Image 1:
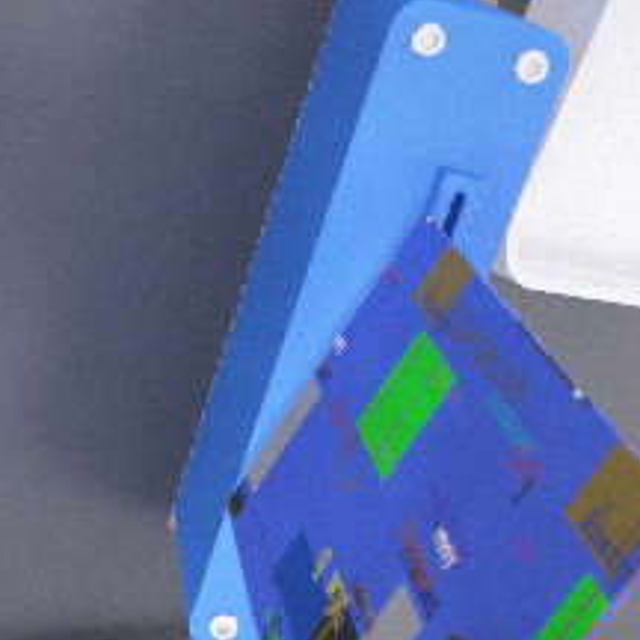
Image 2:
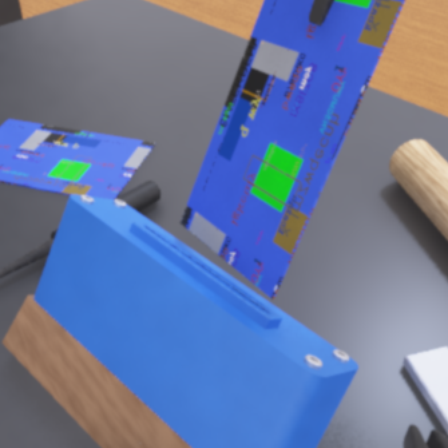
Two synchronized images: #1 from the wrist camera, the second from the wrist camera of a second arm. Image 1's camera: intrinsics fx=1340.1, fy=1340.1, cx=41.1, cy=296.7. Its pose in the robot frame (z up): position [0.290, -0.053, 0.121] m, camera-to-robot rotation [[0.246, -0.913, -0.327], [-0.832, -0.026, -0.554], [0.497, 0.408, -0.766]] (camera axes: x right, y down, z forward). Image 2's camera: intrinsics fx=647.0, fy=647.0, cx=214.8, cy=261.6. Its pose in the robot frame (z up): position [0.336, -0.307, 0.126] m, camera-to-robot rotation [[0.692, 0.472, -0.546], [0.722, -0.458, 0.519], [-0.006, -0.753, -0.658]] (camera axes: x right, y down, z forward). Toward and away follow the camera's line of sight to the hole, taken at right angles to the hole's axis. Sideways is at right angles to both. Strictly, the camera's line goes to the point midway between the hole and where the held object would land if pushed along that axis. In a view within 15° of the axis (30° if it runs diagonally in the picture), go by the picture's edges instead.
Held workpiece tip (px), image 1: (322, 364)
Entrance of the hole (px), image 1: (398, 363)
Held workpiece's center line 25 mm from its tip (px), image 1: (357, 440)
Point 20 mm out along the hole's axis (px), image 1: (430, 419)
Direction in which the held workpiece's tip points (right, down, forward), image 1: [0.01, -0.35, 0.94]
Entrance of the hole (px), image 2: (202, 266)
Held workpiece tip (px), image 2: (222, 257)
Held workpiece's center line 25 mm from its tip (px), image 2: (252, 184)
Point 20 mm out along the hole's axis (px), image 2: (228, 205)
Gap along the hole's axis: 1.8 mm
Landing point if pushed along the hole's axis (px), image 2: (220, 262)
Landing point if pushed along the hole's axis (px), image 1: (320, 360)
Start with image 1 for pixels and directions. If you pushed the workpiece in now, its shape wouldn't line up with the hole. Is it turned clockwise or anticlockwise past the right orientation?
It's turned clockwise past it.
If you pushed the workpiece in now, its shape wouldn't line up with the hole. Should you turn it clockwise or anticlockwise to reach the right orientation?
Turn it anticlockwise.
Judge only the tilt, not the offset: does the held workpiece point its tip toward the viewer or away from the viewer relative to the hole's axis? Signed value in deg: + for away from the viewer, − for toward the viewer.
-1.6
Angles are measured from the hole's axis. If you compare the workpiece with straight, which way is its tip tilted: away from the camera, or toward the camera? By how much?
Toward the camera, 1.6 degrees
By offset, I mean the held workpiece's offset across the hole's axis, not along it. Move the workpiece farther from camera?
Yes
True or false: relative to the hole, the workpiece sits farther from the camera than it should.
False
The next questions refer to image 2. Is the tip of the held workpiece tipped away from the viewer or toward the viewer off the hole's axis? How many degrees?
0.5° away
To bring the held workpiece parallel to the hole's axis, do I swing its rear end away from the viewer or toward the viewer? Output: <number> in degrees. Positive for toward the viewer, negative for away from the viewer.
-0.5
